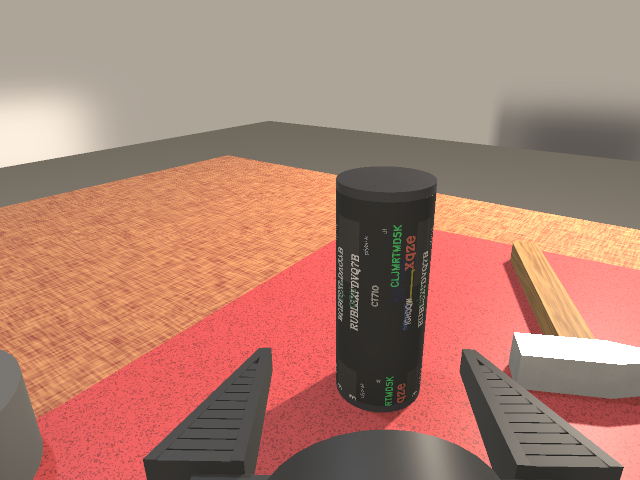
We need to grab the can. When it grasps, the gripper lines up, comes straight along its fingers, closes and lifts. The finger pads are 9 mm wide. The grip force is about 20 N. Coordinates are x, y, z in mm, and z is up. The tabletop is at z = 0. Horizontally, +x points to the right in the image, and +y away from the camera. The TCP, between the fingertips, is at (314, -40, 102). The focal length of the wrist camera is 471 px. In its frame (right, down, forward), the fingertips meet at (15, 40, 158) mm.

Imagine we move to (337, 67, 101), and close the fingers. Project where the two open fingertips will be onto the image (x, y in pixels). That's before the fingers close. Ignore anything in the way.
(332, 239) and (448, 239)

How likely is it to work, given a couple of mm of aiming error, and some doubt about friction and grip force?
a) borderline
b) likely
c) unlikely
b
